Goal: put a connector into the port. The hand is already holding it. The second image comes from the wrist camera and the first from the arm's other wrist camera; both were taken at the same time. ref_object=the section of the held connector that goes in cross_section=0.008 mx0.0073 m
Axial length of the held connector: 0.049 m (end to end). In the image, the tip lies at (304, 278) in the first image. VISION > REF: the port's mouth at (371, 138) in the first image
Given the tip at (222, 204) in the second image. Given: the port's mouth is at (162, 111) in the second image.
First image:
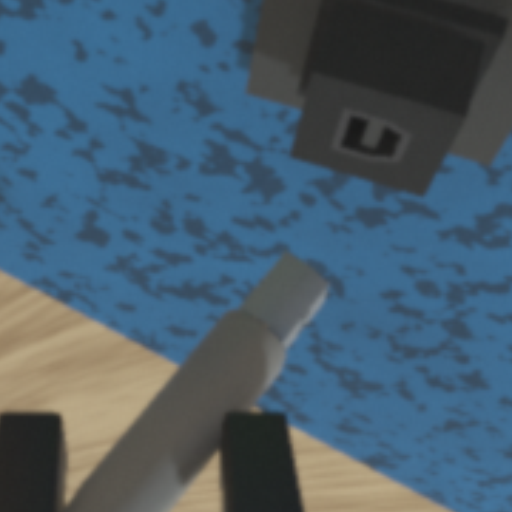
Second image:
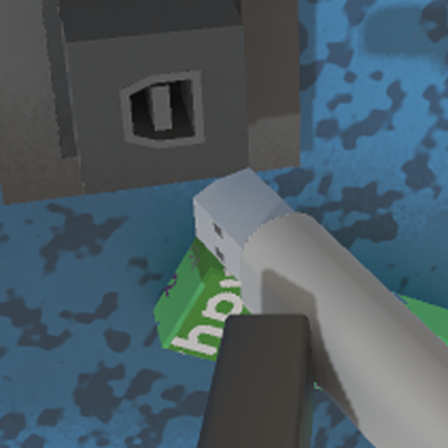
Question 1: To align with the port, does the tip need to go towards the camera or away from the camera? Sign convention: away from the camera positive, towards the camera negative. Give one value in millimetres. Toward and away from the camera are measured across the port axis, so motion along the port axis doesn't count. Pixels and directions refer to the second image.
0.3
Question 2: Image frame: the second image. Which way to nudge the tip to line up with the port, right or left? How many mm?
3.4 mm left
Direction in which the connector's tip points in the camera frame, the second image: [-0.60, -0.51, 0.61]
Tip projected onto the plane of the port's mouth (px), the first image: (348, 135)
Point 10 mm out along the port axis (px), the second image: (174, 151)
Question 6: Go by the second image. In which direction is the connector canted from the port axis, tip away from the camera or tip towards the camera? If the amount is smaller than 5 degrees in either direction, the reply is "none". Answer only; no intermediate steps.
Towards
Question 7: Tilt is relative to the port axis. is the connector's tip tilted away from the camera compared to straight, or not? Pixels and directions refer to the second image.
no
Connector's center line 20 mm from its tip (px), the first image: (219, 383)
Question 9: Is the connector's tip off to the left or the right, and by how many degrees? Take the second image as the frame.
The left, 18°
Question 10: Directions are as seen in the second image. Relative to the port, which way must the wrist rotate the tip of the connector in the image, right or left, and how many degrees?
Right, 18 degrees
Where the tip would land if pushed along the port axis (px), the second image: (188, 102)
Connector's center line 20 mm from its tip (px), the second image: (317, 301)
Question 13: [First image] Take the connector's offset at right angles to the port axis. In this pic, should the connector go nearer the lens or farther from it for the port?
Nearer
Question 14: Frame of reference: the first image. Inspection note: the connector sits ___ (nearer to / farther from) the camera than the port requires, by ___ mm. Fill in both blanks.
Farther from, 0.8 mm
